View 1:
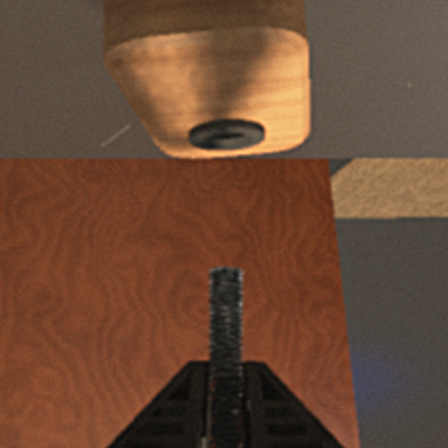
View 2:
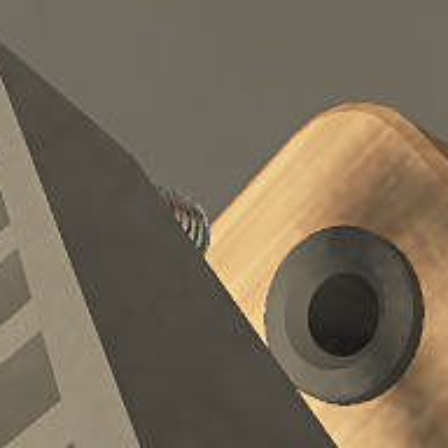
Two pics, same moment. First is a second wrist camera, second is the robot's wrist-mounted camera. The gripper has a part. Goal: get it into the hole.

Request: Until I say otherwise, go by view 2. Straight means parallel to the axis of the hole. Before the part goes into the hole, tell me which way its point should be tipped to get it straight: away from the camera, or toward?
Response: Toward
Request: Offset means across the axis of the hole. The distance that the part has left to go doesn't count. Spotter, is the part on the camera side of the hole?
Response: Yes
